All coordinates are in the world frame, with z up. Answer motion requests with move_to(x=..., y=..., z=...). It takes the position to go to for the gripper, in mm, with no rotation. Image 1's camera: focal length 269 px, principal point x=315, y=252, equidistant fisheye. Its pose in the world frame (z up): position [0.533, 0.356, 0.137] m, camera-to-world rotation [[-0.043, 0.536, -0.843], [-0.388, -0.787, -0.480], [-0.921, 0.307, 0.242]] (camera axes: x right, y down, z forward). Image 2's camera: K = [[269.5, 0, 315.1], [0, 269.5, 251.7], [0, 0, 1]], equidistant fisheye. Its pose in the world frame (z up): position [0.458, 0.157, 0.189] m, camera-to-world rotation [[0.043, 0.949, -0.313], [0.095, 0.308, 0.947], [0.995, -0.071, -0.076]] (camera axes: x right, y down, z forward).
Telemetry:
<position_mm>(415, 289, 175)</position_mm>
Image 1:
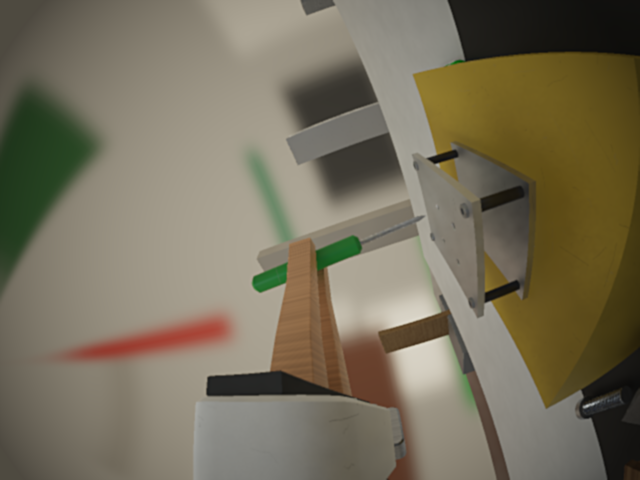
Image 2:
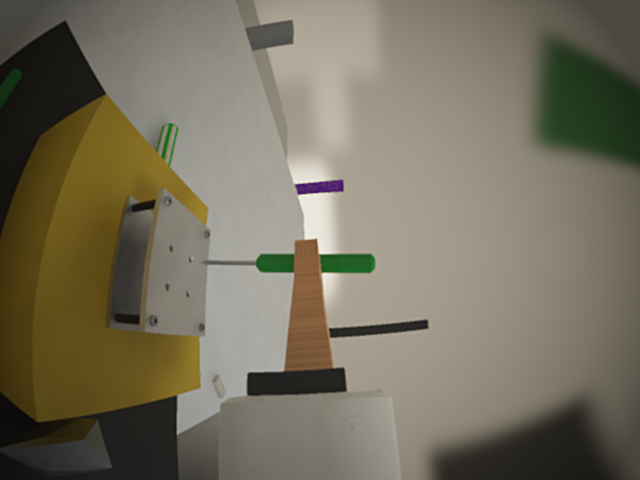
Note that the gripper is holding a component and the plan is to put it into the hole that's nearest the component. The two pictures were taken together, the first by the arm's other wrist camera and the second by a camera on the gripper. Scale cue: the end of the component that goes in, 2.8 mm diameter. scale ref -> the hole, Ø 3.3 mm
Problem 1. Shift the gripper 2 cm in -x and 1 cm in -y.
move_to(x=395, y=279, z=175)
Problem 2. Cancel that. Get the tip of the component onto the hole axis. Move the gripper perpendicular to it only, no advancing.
move_to(x=413, y=290, z=175)
